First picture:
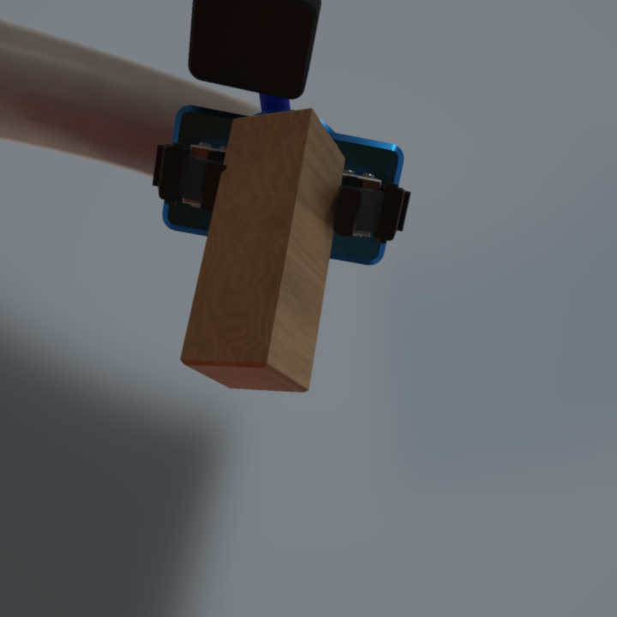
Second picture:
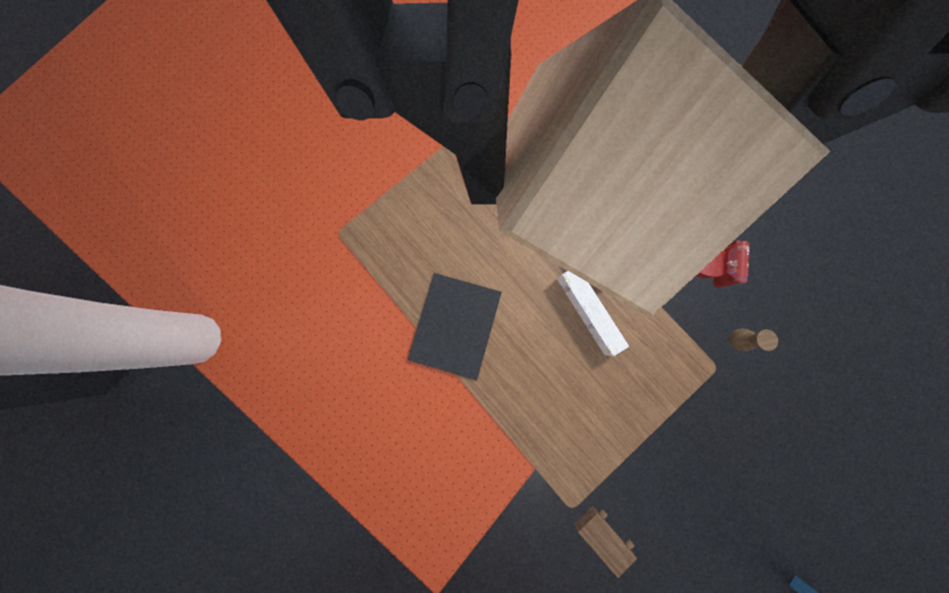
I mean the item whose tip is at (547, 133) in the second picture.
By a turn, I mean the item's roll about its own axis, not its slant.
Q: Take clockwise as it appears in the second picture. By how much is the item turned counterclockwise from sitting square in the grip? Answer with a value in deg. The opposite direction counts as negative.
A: -31
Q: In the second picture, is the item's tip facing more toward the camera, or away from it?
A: away
